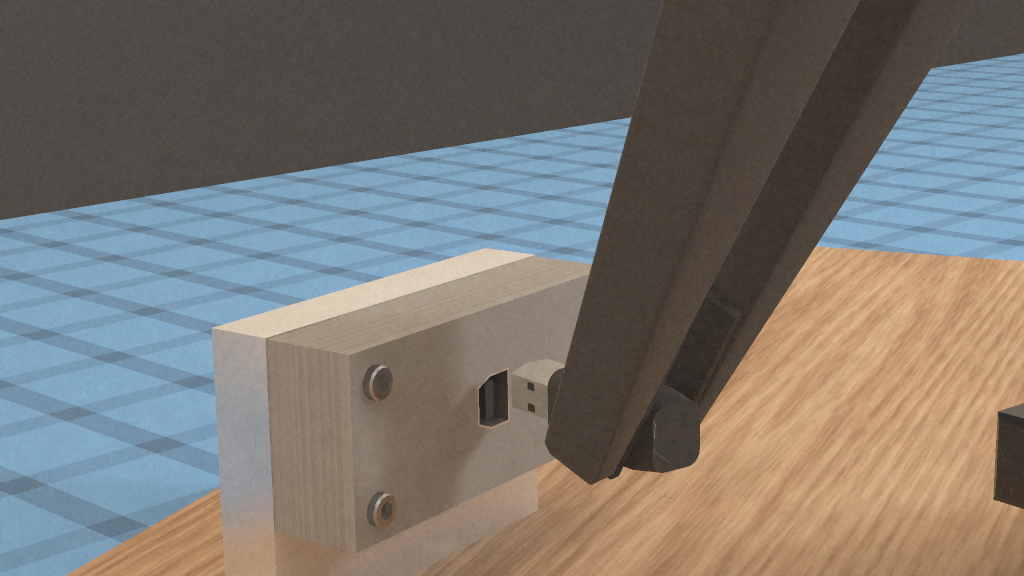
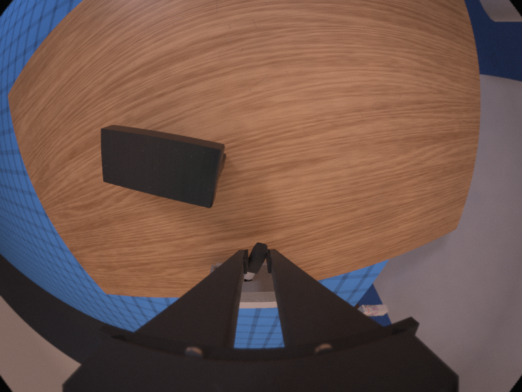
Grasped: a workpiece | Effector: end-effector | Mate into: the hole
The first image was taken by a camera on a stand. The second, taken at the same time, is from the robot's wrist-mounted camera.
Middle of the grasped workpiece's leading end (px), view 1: [528, 386]
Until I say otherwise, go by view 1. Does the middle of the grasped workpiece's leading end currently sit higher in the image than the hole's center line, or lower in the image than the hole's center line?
Higher
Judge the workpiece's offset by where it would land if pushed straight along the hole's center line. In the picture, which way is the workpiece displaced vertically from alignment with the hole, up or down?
Up
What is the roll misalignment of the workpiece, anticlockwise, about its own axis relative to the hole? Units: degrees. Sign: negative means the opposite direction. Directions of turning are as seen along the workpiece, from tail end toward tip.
0
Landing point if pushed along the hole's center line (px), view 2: [248, 281]
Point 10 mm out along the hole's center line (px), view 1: [542, 410]
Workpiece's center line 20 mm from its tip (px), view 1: [604, 412]
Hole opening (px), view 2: [248, 277]
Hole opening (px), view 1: [493, 400]
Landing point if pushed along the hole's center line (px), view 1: [491, 379]
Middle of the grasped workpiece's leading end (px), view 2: [248, 276]
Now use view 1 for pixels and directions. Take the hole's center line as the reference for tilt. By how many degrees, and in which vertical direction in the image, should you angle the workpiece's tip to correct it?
5° down
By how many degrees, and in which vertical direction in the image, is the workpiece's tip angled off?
5° up
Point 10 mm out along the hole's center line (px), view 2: [247, 270]
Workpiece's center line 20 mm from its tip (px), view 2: [255, 261]
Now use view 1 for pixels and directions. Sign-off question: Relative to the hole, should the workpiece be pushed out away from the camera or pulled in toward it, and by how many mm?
Out away from the camera, 1.6 mm
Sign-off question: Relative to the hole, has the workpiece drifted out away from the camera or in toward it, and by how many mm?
In toward the camera, 1.6 mm
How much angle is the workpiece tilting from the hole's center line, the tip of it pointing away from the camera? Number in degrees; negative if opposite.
18
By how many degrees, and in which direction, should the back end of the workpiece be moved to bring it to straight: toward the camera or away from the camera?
18°, away from the camera
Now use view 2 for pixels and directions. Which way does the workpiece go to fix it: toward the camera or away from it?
Away from the camera, 3.8 mm.
